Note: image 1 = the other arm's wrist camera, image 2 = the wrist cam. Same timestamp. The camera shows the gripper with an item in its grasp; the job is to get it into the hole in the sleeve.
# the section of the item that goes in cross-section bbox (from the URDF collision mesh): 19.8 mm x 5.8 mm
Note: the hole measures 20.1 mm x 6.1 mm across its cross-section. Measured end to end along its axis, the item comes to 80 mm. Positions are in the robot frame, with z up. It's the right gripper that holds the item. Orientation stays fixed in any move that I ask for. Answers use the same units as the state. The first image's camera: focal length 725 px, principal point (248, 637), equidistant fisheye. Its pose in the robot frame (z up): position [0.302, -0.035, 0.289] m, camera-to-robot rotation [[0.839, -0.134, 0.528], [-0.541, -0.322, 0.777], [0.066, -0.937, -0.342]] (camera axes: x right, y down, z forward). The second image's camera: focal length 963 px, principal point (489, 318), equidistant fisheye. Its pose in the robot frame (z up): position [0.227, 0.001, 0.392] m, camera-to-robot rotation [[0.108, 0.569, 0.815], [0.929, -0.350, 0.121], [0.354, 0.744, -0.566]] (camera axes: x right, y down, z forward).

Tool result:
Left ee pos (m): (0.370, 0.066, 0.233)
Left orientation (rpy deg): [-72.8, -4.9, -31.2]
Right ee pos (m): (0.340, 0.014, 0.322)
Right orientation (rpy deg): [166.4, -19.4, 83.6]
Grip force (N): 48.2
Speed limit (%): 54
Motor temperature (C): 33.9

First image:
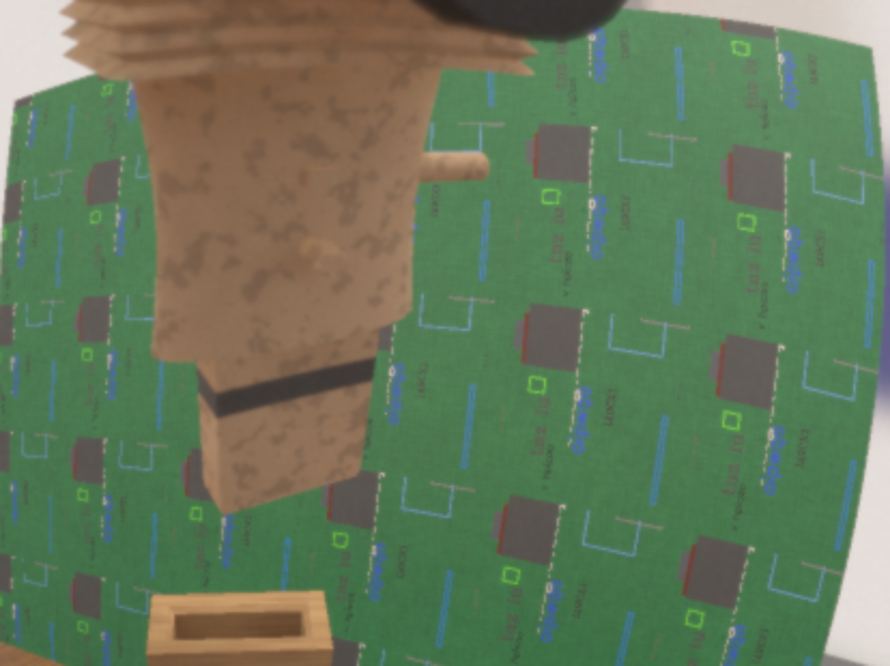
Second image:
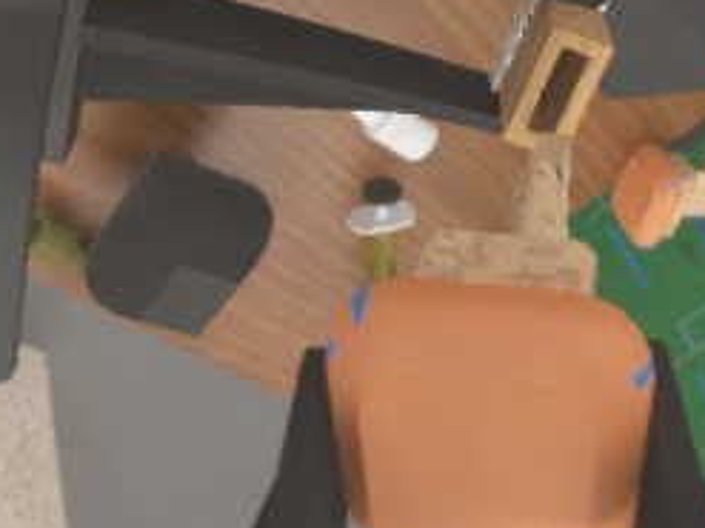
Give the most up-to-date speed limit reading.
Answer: 54%
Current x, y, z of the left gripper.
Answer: (0.370, 0.066, 0.233)
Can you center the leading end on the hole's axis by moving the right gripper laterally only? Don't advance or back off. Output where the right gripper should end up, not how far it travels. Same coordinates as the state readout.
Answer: (0.335, 0.017, 0.322)
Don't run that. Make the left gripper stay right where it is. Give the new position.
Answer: (0.370, 0.066, 0.233)
